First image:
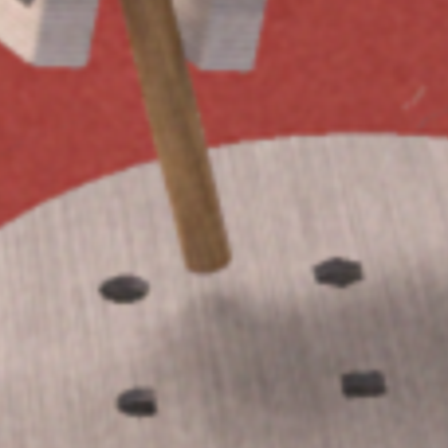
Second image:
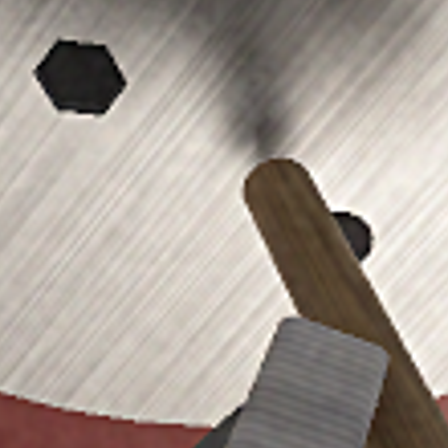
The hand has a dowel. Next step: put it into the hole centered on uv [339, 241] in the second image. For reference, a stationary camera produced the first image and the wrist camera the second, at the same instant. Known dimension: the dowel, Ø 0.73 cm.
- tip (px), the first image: (208, 259)
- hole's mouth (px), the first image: (124, 289)
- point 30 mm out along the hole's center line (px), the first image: (116, 120)
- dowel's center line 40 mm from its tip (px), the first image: (156, 43)
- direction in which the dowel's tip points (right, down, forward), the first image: [0.18, 0.74, 0.64]
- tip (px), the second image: (277, 188)
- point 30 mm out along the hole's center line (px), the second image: (380, 399)
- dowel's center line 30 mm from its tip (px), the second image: (367, 363)
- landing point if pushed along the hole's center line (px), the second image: (271, 157)
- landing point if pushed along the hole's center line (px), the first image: (209, 297)

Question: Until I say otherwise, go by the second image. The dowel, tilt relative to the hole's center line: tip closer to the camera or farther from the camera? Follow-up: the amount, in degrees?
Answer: closer, 5 deg

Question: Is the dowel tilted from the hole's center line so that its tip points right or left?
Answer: left

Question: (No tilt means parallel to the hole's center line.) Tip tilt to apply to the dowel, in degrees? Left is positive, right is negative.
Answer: -9°

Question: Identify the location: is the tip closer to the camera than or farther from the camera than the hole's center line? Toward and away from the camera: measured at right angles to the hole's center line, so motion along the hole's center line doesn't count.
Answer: closer

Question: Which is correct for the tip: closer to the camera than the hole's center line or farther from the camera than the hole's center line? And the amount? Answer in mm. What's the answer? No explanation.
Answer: closer, 11.9 mm

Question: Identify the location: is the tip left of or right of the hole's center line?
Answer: left

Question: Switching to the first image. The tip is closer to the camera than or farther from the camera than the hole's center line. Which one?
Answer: closer

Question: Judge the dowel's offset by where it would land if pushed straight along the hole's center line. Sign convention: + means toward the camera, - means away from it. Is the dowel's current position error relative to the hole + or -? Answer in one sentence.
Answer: The error is +.
